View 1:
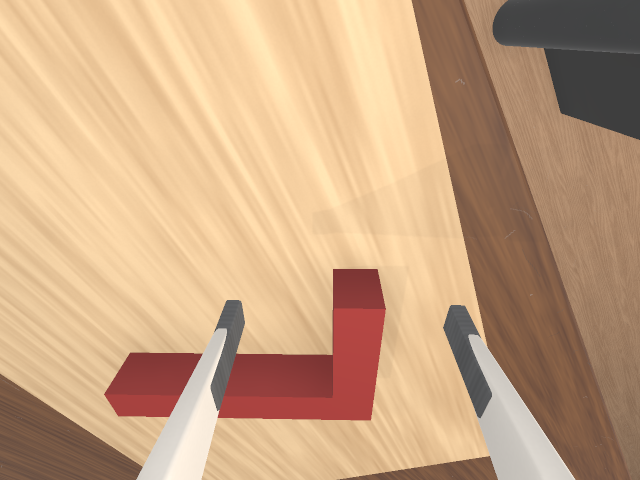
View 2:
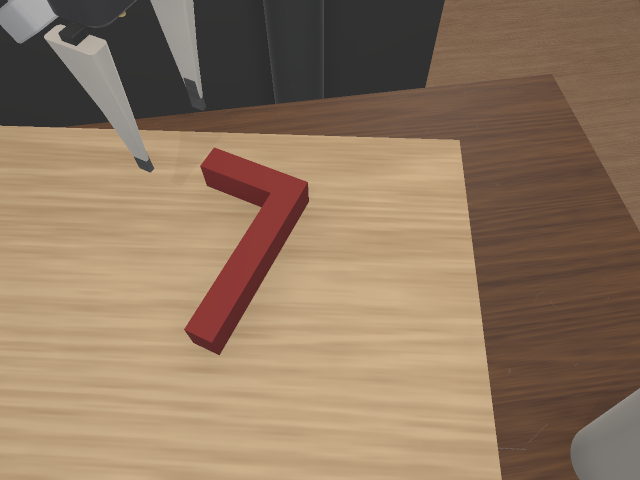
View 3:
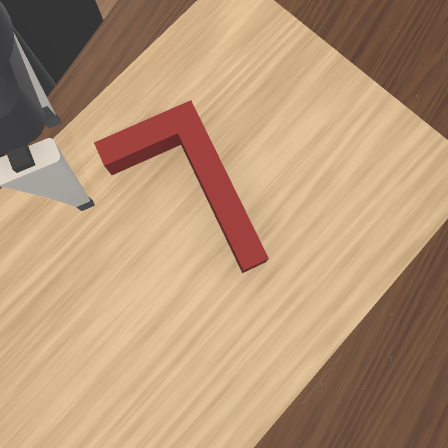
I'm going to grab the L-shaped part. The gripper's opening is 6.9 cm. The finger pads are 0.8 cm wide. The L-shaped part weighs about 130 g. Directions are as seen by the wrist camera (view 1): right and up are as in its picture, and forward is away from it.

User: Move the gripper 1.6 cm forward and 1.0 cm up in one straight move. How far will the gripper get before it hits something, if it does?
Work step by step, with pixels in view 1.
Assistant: Path of the gripper's tip: [344, 314] to [342, 278]
Height above the table: 5.2 cm to 3.3 cm
Nothing is in the way.
Answer: All the way

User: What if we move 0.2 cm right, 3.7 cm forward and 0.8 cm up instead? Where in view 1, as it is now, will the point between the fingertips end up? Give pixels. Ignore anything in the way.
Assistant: [342, 277]

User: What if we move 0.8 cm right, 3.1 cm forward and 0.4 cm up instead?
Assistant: [356, 288]

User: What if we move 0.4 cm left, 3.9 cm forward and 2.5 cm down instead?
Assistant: [330, 349]

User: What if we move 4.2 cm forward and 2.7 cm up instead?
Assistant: [337, 235]

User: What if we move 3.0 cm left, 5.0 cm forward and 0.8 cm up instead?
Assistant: [276, 274]

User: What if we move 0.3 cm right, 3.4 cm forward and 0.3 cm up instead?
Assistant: [344, 288]

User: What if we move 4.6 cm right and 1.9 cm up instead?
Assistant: [478, 256]
